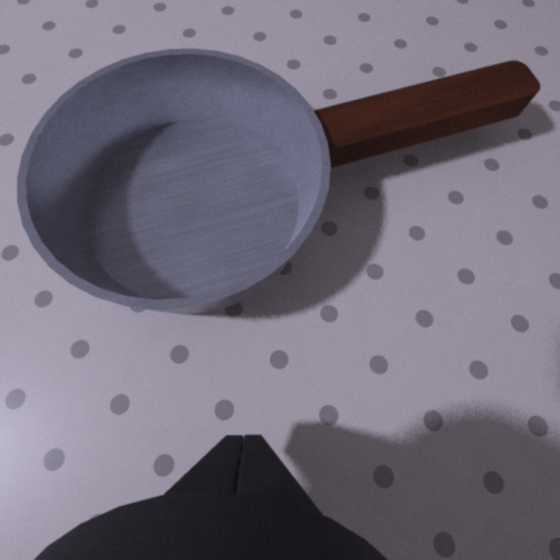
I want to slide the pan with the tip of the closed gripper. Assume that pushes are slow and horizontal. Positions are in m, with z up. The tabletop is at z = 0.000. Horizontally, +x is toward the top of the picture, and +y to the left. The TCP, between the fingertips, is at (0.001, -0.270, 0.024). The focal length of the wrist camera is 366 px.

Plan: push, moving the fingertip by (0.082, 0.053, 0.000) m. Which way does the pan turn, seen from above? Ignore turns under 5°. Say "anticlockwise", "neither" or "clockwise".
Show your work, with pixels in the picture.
The push goes from (244, 449) to (121, 229).
In the picture, it goes mostly up.
The center of mass is at (209, 186). Projected to the push's height, it's at (205, 172).
The push's line passes left of the center of mass.
Pushing up, left of the center of mass, turns it clockwise.
Answer: clockwise

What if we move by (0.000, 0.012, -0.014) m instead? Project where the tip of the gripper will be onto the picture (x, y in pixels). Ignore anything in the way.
(214, 445)

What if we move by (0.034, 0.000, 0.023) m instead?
(242, 334)

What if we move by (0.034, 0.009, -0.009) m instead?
(224, 351)
